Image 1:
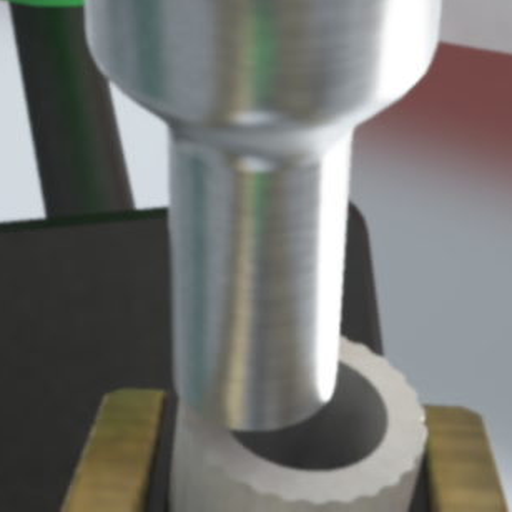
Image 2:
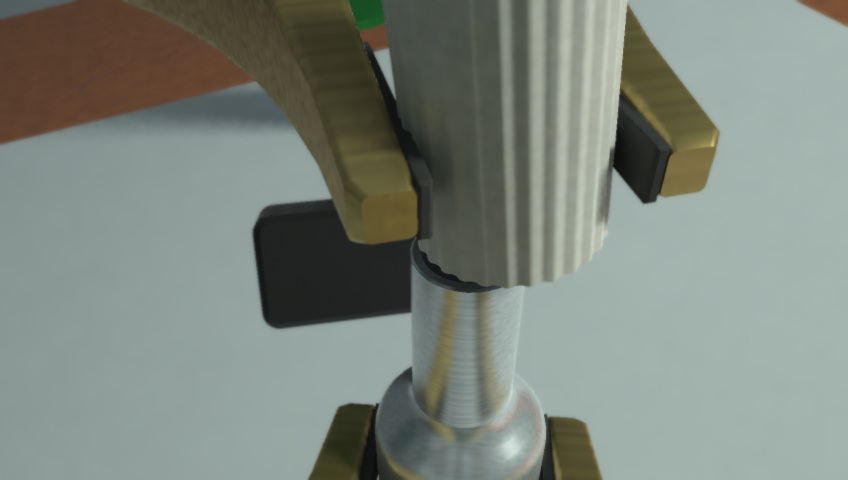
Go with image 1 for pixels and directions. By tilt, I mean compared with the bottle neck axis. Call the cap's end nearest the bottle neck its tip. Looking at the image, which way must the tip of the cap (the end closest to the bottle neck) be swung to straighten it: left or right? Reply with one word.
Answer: left
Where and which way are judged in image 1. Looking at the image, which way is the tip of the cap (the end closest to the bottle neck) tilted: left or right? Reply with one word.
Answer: right
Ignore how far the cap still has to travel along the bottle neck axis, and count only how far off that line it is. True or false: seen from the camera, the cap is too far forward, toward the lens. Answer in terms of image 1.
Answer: False
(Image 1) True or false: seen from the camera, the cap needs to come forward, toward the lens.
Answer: True
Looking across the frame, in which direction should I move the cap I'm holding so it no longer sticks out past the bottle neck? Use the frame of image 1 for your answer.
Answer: To the left.
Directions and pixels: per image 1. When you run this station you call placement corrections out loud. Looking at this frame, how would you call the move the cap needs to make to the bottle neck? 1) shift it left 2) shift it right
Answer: 1
